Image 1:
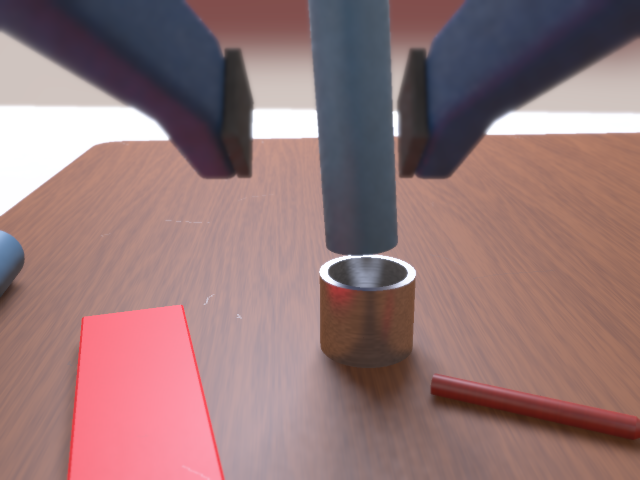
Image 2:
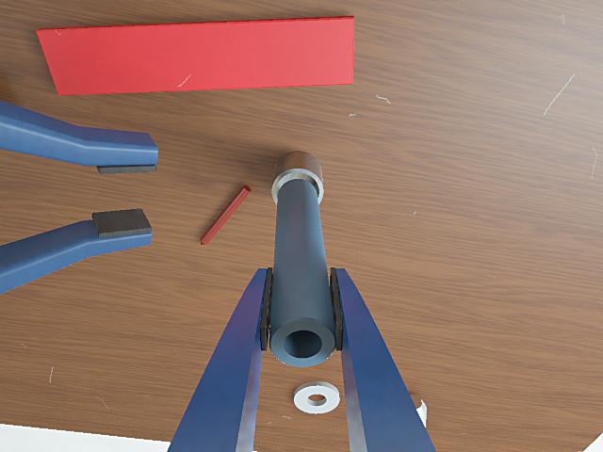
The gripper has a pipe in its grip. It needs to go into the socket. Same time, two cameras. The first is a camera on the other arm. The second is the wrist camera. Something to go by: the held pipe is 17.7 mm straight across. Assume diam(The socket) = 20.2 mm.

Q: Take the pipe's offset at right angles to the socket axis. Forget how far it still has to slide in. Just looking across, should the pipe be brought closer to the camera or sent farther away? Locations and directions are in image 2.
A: farther away
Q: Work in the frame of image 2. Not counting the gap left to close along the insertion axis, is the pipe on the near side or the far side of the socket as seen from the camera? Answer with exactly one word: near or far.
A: near
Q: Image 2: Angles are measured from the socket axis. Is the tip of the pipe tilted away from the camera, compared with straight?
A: Yes
